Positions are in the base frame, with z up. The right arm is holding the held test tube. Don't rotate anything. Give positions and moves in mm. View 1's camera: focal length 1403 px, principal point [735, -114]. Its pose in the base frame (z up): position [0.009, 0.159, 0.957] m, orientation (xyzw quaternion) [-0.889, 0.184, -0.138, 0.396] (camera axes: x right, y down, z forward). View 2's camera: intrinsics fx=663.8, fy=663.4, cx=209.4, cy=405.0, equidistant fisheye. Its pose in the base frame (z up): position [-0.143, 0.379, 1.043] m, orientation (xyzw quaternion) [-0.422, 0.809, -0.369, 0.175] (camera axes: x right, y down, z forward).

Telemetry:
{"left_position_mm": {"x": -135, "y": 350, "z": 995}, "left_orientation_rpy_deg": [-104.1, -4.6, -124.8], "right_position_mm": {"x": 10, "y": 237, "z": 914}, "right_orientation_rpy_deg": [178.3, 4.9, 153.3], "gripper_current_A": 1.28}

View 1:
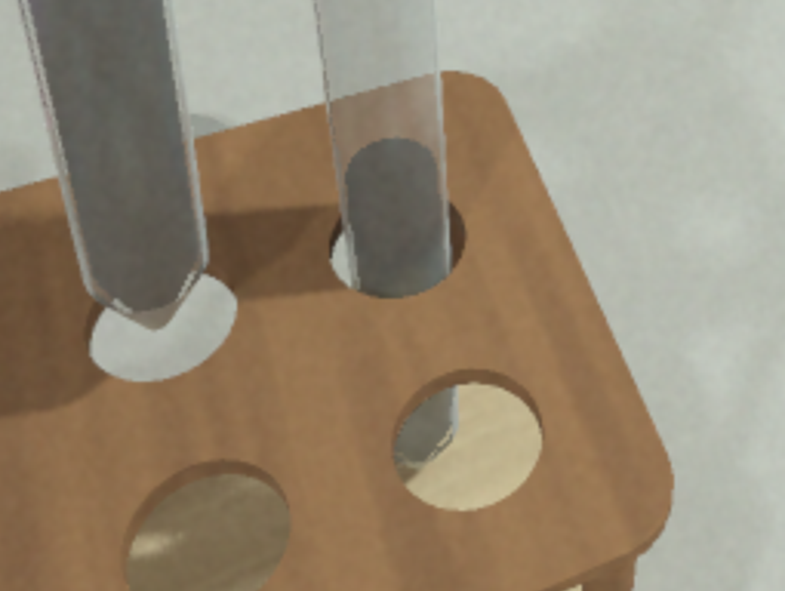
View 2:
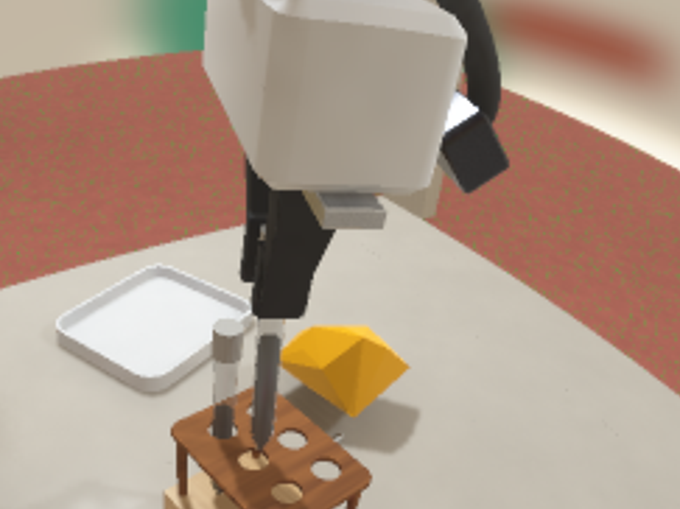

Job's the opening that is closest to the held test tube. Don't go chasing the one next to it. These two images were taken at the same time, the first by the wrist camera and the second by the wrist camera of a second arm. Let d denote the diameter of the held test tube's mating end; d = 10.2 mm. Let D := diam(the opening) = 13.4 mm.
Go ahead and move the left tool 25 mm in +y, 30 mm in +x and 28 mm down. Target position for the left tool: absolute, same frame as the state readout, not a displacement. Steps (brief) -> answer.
Now at {"x": -135, "y": 350, "z": 995}
Move by {"x": 30, "y": 25, "z": -28}
x: -135 + 30 = -105
y: 350 + 25 = 375
z: 995 - 28 = 967
=> {"x": -105, "y": 375, "z": 967}
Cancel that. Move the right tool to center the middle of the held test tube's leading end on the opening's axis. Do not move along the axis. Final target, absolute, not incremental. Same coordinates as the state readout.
{"x": 10, "y": 240, "z": 914}
